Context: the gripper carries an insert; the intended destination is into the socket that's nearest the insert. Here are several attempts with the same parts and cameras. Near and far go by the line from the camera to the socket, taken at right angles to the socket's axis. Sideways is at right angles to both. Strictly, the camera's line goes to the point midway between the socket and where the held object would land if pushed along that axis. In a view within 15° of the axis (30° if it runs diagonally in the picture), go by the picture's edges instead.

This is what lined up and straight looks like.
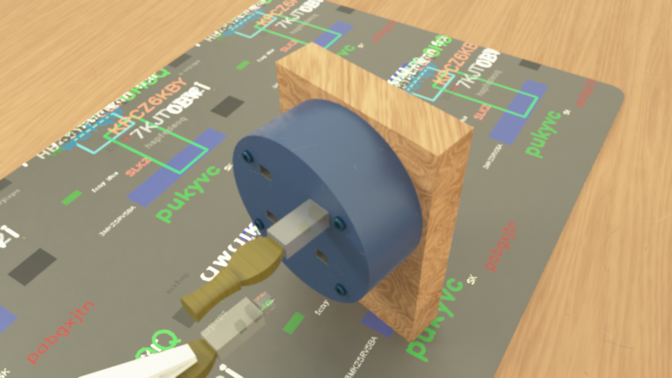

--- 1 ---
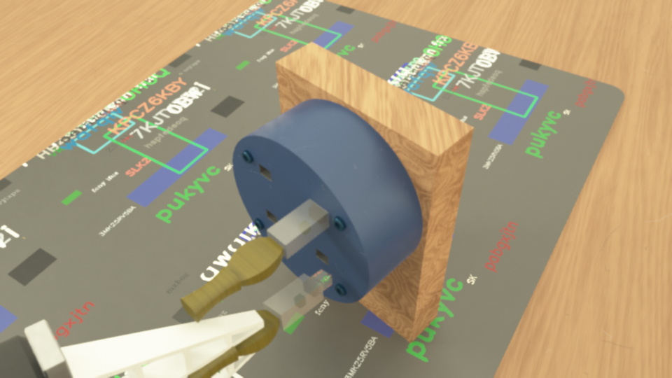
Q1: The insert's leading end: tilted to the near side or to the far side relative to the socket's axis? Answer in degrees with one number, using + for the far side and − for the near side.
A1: 7

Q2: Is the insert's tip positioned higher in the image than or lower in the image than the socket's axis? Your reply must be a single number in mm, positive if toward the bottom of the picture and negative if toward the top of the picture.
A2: 7.8

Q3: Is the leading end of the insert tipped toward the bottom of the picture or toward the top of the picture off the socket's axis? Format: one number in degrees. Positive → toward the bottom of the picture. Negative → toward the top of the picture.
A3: 3
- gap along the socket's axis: 5.3 mm

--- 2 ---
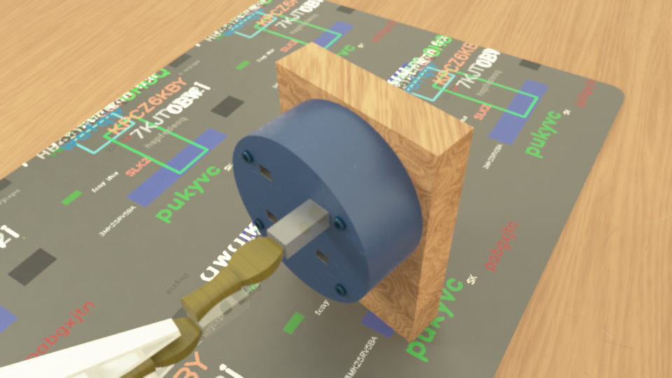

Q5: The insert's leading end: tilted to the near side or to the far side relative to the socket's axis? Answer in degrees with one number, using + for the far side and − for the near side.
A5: 4

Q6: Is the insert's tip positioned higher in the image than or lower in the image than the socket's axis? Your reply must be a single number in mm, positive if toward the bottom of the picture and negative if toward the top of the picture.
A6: -8.9

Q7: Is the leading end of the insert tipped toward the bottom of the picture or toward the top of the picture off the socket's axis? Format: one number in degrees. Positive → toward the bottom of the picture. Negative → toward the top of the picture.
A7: 2
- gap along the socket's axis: 28.4 mm

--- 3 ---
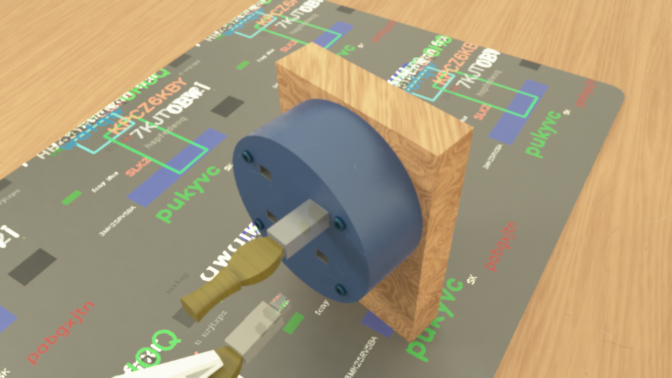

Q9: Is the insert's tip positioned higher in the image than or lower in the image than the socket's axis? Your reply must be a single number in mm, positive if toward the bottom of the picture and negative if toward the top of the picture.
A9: 4.2

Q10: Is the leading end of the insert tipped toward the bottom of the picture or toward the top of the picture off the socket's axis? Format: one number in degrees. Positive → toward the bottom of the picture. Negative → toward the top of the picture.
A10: -7
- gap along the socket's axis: 21.6 mm

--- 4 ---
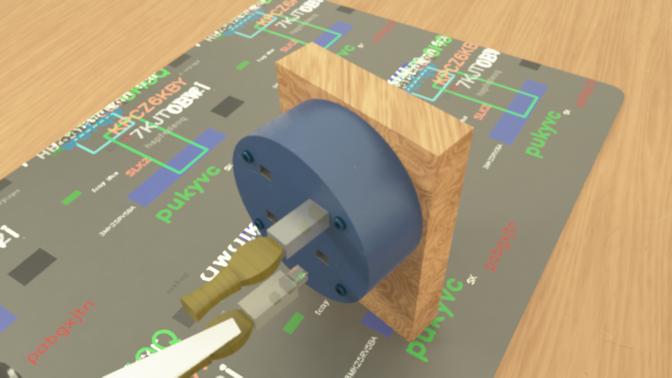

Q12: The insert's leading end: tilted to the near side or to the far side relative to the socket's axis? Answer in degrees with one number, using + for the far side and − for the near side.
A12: 0

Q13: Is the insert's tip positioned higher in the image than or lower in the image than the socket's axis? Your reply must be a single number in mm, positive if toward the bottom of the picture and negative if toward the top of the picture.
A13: -0.1

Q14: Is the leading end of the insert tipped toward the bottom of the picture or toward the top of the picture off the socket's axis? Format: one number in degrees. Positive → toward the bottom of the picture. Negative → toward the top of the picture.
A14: 0
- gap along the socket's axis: 11.2 mm

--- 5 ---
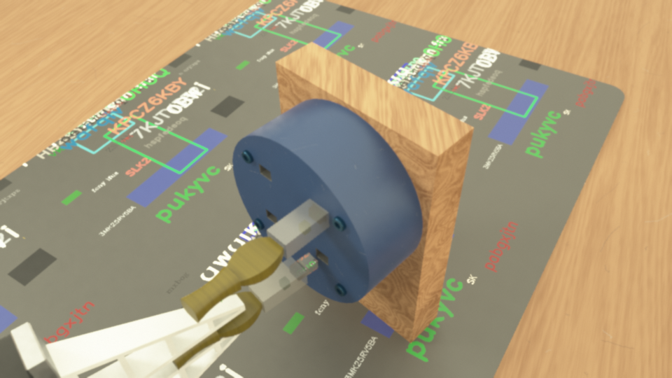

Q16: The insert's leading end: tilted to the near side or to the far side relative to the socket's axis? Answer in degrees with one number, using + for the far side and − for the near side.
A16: -3

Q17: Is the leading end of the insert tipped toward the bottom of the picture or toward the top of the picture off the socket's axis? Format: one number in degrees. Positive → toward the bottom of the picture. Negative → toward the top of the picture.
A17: 4
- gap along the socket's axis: 2.1 mm

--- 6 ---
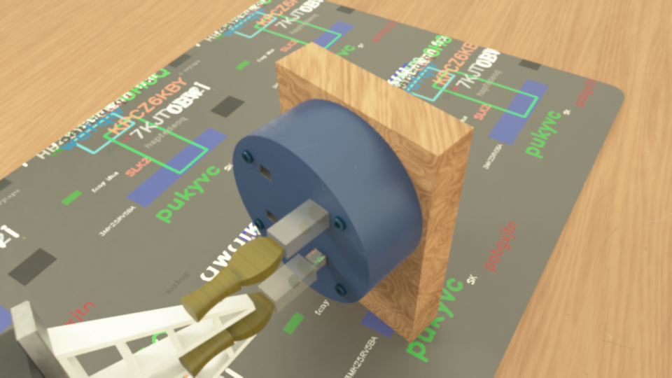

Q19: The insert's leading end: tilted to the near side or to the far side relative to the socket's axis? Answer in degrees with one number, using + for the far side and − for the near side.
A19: 0

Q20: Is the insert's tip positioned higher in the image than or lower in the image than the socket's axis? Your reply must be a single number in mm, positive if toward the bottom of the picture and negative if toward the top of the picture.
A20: -0.8

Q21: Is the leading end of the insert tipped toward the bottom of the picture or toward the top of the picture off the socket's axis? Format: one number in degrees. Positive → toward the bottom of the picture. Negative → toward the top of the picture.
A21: -1
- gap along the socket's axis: 0.7 mm

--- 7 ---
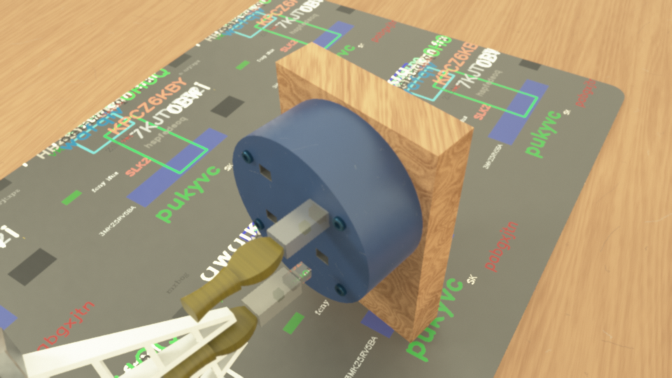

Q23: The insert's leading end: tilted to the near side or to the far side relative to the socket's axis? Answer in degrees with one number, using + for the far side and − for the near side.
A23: 0

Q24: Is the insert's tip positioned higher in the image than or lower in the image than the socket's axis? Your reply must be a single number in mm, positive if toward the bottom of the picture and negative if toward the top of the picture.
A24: -0.2

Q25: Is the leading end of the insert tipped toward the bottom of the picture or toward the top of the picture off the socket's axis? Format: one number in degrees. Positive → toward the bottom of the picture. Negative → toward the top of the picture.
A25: 0
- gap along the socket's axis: 9.1 mm
